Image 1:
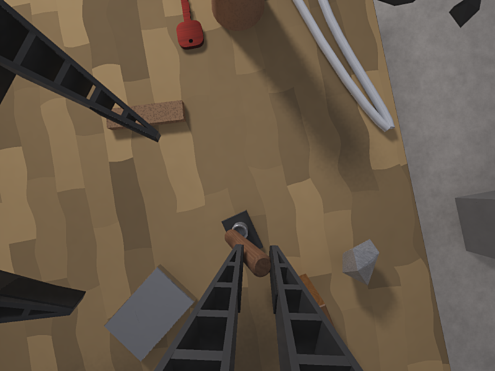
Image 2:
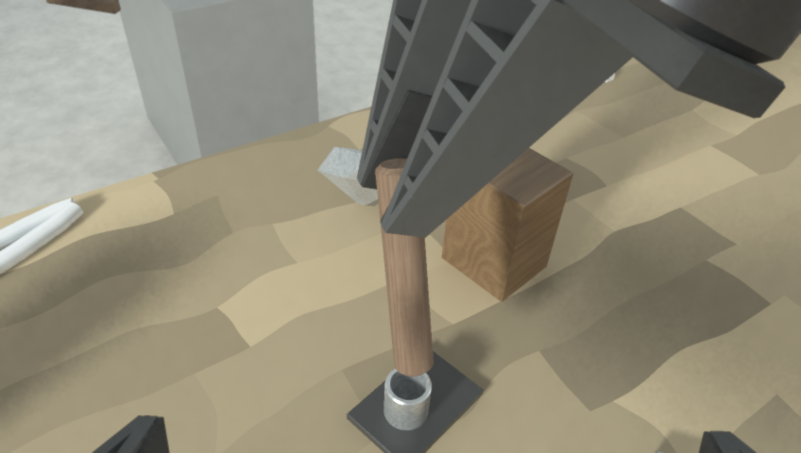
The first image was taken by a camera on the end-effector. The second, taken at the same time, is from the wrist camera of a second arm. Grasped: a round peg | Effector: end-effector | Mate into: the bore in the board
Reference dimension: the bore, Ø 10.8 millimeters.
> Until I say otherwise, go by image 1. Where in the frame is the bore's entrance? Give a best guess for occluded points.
(239, 233)
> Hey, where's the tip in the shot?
(231, 236)
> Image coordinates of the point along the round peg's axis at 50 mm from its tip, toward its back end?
(257, 261)
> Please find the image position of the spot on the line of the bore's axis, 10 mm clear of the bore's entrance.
(238, 236)
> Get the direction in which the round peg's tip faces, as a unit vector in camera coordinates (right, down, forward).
[-0.33, 0.00, 0.94]
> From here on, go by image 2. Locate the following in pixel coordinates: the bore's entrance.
(408, 383)
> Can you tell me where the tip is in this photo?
(414, 367)
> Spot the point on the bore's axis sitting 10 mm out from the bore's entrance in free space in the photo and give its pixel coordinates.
(410, 363)
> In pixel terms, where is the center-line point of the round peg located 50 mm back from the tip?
(399, 192)
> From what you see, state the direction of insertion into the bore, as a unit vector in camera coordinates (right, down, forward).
[-0.04, 0.73, 0.68]
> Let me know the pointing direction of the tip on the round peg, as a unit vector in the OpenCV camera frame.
[0.08, 0.92, 0.39]
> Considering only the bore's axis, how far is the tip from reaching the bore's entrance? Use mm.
15.6 mm
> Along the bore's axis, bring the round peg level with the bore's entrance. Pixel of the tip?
(410, 399)
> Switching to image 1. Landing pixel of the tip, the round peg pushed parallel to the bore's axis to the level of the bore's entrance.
(233, 231)
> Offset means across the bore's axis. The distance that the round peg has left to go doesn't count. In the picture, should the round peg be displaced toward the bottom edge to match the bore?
Yes
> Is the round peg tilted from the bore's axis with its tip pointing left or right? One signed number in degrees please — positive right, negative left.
-21
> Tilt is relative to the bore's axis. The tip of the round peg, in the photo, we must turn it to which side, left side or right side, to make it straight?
right
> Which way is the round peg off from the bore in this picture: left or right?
left
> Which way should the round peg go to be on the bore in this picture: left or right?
right
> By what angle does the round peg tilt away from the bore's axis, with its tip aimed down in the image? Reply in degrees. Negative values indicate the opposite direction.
-1
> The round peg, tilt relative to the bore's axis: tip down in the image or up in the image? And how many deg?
up, 1°
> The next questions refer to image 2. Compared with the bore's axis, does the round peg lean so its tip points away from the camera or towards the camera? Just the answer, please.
towards
